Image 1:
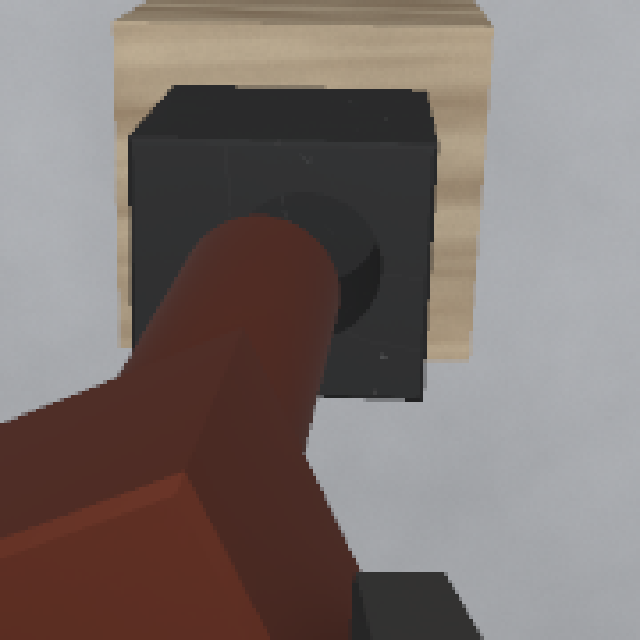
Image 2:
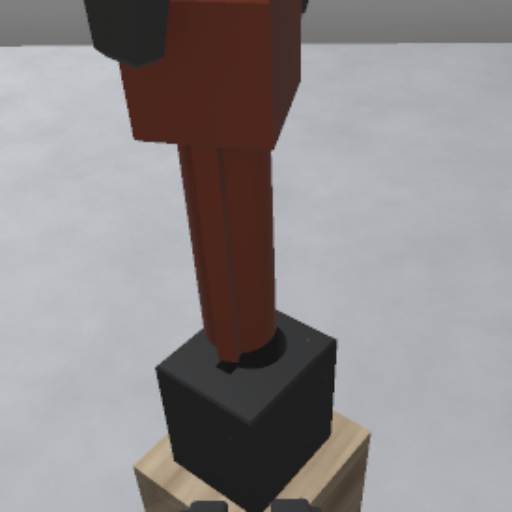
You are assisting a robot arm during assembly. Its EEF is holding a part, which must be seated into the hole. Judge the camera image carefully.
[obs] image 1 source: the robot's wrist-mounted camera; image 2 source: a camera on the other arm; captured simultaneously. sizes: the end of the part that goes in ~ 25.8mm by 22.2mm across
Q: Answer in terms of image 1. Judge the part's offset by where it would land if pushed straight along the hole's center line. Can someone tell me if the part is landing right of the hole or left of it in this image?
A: It's landing left of it.
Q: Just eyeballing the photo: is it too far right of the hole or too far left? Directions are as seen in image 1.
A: It's too far left.
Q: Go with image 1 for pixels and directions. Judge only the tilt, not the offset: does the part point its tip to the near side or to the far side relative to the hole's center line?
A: Near side
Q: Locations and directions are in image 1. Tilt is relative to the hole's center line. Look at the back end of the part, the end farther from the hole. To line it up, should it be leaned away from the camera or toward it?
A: Toward it
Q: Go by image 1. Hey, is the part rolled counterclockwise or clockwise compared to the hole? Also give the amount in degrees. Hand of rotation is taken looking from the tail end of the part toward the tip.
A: Counterclockwise, 26°
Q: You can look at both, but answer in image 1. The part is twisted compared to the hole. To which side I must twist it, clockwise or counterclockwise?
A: Clockwise
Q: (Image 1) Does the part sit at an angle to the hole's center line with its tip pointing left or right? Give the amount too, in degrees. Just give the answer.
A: Right, 2°
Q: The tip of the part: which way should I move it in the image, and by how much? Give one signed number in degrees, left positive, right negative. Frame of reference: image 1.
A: 2°
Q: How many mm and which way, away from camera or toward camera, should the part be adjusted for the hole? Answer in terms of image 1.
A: 1.4 mm toward the camera.
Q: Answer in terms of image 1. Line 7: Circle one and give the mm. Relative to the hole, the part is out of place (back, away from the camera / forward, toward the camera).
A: Back, away from the camera, 1.4 mm
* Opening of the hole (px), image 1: [304, 267]
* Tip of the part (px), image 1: [259, 293]
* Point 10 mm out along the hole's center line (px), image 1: [301, 287]
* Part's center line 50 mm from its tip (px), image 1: [200, 439]
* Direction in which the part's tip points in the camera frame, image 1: [0.16, -0.38, 0.91]
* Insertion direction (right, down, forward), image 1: [0.11, -0.35, 0.93]
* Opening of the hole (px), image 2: [252, 343]
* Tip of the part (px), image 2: [240, 325]
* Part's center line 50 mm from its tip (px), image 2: [228, 187]
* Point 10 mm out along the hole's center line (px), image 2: [251, 320]
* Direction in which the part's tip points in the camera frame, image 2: [0.06, 0.69, 0.72]
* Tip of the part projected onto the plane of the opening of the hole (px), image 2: [242, 354]
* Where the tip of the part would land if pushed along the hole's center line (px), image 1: [266, 269]
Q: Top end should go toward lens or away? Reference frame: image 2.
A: away
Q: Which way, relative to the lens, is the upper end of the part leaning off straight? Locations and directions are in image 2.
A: Toward the lens
